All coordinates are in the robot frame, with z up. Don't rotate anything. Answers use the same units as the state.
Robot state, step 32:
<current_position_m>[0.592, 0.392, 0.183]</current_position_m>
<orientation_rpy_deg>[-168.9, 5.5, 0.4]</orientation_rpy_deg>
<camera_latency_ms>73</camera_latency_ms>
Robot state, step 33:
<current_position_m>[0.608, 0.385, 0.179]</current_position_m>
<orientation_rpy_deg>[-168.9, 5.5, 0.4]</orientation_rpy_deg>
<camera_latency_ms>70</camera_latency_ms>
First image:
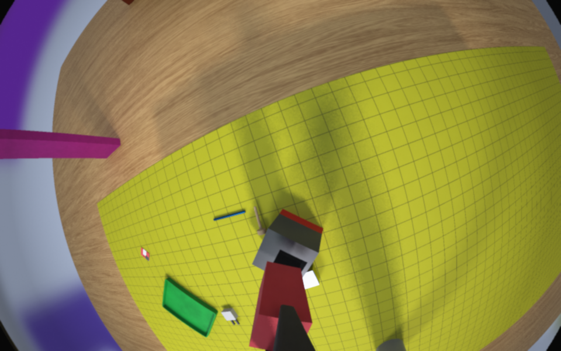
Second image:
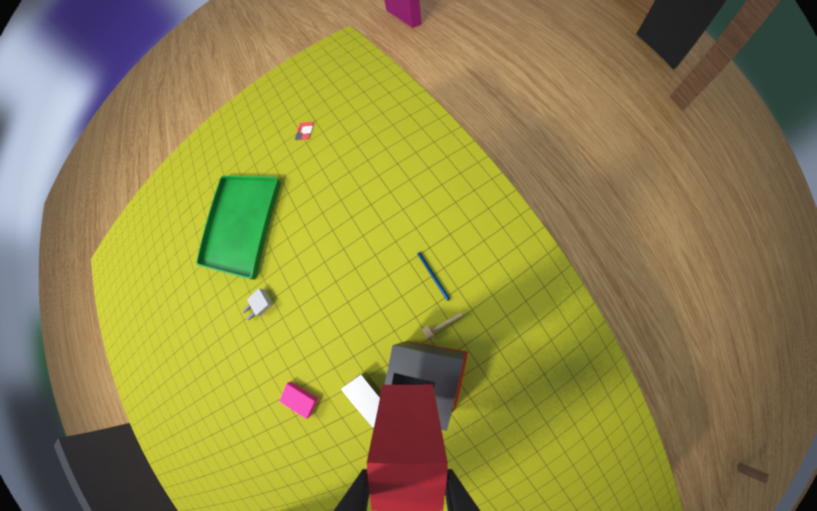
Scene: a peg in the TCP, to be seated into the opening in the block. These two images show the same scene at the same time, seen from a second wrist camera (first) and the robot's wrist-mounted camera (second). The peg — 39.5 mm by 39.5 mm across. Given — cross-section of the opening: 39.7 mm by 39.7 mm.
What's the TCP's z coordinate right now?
0.179

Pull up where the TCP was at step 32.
[0.592, 0.392, 0.183]
